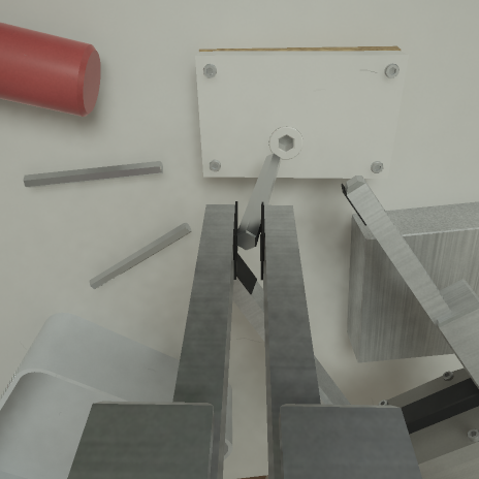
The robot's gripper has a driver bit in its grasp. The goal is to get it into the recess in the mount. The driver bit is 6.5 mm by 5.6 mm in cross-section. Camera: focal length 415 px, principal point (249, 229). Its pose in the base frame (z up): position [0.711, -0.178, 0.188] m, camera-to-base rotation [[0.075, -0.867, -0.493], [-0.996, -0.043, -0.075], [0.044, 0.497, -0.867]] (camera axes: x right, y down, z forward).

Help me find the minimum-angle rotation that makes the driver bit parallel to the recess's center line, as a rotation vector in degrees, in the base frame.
[7, 0, 0]

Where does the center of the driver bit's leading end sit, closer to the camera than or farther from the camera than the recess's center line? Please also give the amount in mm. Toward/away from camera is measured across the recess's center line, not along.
farther, 3.6 mm

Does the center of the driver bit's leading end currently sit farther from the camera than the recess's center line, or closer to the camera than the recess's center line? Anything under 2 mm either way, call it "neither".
farther

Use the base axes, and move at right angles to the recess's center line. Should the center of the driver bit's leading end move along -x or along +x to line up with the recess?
+x

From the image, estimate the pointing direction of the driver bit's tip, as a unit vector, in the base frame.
[0.01, -0.21, -0.98]

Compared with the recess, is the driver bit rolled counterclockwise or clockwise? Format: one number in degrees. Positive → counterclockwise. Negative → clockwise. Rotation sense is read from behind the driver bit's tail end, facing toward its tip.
-1

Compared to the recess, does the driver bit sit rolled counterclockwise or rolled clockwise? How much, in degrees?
clockwise, 1°

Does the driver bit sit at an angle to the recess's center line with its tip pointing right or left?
right

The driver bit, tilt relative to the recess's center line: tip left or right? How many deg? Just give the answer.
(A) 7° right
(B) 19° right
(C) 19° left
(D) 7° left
A

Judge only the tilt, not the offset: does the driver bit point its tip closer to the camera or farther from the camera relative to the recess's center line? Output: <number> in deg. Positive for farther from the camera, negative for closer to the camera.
+1

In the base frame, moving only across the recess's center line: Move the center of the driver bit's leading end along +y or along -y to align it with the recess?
-y
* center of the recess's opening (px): (286, 143)
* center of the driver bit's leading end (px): (273, 160)
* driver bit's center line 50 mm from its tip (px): (254, 216)
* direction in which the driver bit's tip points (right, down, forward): [0.16, -0.48, 0.86]
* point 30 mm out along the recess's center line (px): (288, 170)
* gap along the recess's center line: 8.8 mm
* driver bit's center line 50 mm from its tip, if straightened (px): (273, 219)
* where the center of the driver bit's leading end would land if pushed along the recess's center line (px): (273, 152)
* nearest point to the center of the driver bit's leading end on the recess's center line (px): (286, 150)
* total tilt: 7°
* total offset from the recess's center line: 6.6 mm
